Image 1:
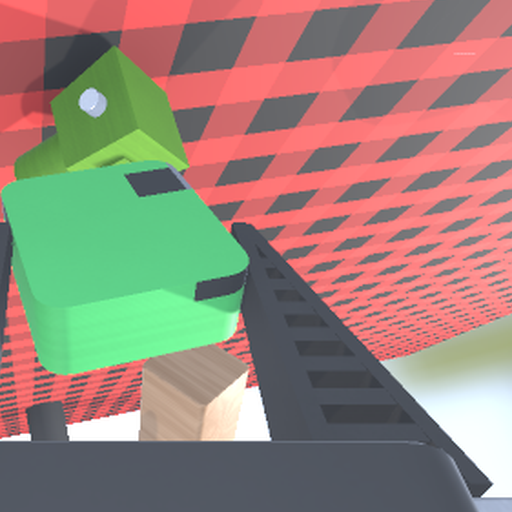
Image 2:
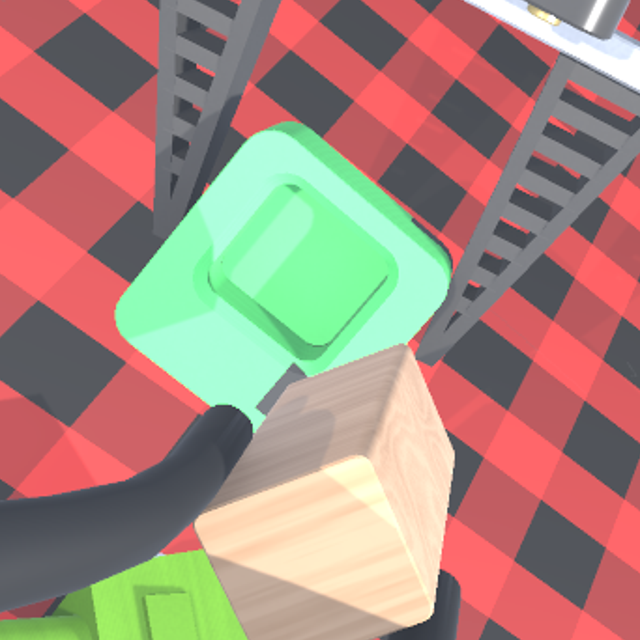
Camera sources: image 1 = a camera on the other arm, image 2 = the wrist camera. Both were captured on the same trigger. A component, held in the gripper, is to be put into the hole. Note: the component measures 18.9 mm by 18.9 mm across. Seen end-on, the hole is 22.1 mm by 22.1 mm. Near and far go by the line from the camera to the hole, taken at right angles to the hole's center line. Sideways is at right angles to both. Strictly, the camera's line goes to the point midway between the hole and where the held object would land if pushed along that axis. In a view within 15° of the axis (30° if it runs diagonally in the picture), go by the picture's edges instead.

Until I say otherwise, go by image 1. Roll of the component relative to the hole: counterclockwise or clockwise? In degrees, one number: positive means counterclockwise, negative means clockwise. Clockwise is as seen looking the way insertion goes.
-28
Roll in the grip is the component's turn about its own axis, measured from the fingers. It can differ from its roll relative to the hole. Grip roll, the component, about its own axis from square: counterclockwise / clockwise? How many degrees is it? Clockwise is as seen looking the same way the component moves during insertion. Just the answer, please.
clockwise, 28 deg
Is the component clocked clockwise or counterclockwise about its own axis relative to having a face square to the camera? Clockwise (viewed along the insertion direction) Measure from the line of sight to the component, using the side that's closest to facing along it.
counterclockwise
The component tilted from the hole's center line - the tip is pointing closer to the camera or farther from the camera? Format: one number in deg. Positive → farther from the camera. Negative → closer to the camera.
+3
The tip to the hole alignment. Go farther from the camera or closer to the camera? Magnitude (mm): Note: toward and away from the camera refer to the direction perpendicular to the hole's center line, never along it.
closer, 10.6 mm
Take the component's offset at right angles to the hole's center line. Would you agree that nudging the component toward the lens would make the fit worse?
No
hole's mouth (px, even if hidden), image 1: (116, 300)
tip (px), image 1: (195, 365)
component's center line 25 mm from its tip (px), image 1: (186, 433)
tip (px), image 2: (371, 424)
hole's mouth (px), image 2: (295, 276)
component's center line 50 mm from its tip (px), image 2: (320, 551)
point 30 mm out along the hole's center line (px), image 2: (256, 321)
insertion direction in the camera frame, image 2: [-0.03, -0.33, 0.94]
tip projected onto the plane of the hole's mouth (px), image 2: (391, 371)
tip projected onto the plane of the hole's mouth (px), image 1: (208, 275)
